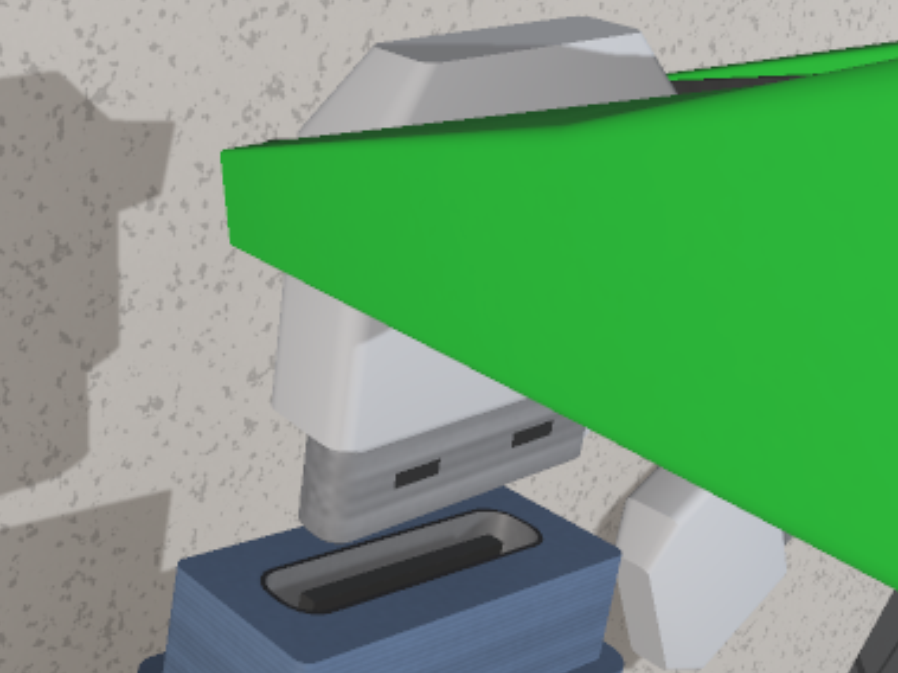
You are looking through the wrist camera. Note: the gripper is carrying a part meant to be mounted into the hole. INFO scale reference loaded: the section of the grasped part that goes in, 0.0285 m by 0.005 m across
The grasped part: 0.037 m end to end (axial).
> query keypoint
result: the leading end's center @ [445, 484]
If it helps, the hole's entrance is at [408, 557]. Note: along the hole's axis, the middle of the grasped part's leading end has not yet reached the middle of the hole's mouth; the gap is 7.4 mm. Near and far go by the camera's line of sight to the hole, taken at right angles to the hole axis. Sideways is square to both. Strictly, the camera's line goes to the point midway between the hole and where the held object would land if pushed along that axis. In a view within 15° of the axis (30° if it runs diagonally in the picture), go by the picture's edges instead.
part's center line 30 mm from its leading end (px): [497, 130]
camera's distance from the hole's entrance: 11.9 cm
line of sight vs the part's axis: 59°
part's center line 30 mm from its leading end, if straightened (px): [512, 121]
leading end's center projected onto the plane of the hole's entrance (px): [430, 567]
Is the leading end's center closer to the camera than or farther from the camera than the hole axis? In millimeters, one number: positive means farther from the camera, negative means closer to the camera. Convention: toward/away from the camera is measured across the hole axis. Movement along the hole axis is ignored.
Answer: -0.8
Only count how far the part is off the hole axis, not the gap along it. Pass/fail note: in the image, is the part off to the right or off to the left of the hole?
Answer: Off to the right
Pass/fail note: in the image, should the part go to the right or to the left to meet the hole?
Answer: To the left
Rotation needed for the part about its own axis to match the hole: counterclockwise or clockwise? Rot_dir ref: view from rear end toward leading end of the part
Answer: counterclockwise
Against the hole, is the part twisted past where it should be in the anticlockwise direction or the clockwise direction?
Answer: clockwise
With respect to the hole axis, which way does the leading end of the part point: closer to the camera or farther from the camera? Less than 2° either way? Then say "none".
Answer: farther
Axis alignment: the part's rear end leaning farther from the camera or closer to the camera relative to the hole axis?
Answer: closer
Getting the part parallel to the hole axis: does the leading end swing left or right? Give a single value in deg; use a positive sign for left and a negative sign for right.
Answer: +2
